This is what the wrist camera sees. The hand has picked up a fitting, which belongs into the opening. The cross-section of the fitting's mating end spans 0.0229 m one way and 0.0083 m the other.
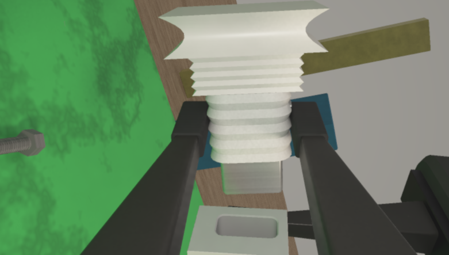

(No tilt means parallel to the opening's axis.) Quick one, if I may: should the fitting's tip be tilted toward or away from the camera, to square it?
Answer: Away
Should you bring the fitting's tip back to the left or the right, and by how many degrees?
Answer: The left, 3°
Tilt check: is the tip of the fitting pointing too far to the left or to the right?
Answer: right
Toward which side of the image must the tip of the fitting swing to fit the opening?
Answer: Left
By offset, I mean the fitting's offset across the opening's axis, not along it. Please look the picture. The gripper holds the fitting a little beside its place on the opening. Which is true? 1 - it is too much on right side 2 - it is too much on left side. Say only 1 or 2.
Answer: 1
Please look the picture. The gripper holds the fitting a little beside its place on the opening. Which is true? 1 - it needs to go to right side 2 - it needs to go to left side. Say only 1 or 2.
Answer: 2
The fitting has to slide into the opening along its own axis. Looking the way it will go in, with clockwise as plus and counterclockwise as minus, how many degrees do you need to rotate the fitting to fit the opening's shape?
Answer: +3°
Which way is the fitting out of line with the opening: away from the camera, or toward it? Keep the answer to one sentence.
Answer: It is out of line toward the camera.
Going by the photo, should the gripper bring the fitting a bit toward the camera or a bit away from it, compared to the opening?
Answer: A bit away from the camera, 3.9 mm.
